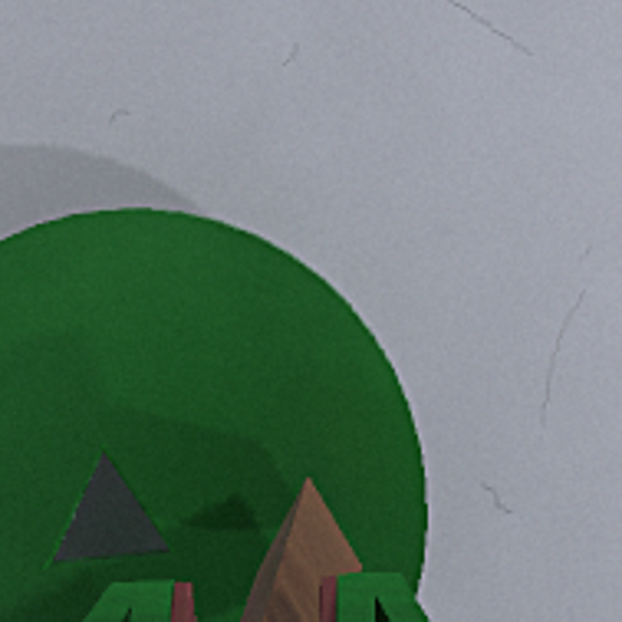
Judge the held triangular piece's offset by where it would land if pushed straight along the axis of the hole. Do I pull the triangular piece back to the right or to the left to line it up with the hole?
left

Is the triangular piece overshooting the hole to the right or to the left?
right

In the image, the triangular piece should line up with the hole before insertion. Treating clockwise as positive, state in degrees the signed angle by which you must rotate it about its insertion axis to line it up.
-3°

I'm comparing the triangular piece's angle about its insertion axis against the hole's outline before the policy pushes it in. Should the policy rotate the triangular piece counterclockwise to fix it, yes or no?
Yes.

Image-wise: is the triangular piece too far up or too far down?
Too far up
